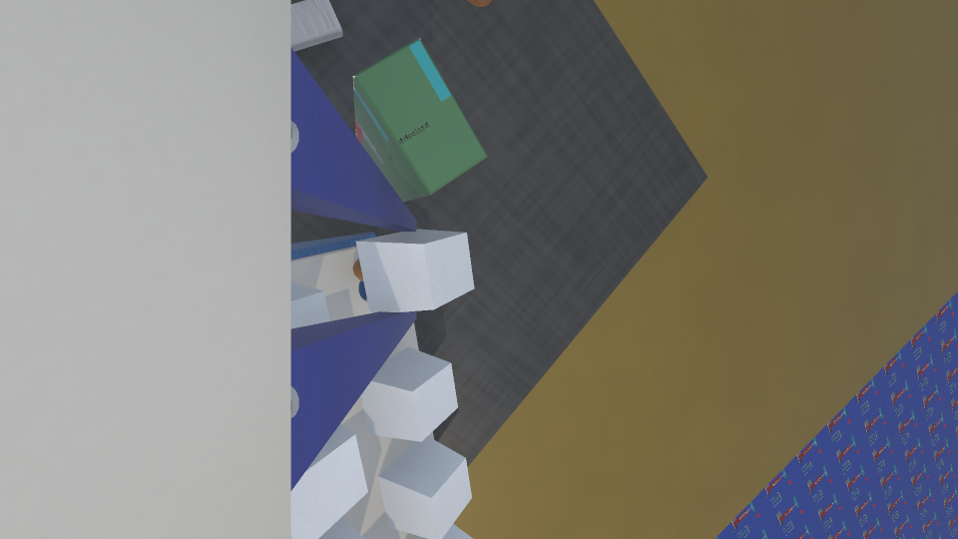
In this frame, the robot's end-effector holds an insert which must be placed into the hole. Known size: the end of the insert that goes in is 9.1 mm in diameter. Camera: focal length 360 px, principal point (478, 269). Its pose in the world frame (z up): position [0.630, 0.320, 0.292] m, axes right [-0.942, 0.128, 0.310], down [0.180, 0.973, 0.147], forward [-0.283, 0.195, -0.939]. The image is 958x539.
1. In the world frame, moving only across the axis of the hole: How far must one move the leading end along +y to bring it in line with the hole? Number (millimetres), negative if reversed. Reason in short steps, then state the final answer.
Move down in the image ≈ 6.6 mm, along [0.21, 0.96, 0.17]
Move farther from the camera ≈ 4.4 mm, along [-0.75, 0.27, -0.61]
y: 6.6 × 0.96 + 4.4 × 0.27 = 7.5 mm
Answer: 7.5
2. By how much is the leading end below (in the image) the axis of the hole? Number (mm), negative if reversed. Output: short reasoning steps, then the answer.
Leading end at (361, 268), hole at (370, 287)
Gap along the axis ≈ 0.2 mm
Pushed straight in, it lands at (360, 268)
Its miss has a component of 18.7 px up in the image
Scale that way ≈ 2.83 px/mm
Offset = 18.7 / 2.83 = 6.6 mm
Answer: -6.6
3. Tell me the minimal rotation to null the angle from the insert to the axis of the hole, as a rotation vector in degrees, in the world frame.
[0, 1, 0]
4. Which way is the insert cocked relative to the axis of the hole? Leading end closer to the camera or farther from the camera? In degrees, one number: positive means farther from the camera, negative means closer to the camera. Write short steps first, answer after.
Leading end at (361, 268)
30 mm back along its center line: (427, 268)
If it were straight, that would be at (426, 268)
The difference has a component of 0.8 px farther from the camera
At about 2.21 px/mm, that's 0.8 / 2.21 = 0.4 mm
Its tail end leans asin(0.4 / 30) = 1° that way, so its leading end points closer to the camera
Answer: -1
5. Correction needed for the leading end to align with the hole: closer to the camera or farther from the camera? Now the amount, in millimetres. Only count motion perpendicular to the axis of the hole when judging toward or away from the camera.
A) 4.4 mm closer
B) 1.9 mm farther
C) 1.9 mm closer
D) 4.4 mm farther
D
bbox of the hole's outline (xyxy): [359, 274, 380, 301]
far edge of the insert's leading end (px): (369, 269)
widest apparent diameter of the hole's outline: 27 px
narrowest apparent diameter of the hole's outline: 21 px
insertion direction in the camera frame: [-0.84, 0.00, 0.55]
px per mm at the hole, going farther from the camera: 2.2
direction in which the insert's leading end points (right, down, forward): [-0.84, 0.00, 0.54]
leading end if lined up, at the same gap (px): (370, 287)
